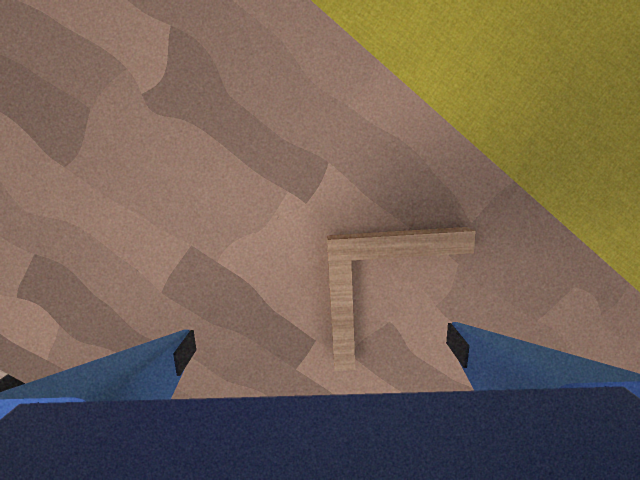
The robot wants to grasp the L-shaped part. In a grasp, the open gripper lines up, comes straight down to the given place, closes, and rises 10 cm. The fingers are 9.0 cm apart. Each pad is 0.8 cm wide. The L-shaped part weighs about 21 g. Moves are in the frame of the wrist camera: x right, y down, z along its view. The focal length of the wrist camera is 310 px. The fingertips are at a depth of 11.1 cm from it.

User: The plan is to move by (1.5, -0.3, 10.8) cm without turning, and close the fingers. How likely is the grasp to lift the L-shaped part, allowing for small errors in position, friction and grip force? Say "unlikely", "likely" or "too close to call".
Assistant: likely

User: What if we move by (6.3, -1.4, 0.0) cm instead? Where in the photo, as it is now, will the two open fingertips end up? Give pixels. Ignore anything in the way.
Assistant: (372, 301) and (622, 294)

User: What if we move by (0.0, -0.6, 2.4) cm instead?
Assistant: (217, 308) and (424, 303)

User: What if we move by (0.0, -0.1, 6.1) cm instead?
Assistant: (239, 302) and (402, 297)

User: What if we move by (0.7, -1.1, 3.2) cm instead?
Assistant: (239, 294) and (433, 289)

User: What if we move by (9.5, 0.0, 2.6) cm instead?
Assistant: (435, 321) and (638, 315)

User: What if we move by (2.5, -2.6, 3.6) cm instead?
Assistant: (279, 260) and (469, 255)

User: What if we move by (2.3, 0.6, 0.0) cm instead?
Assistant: (258, 356) and (509, 349)
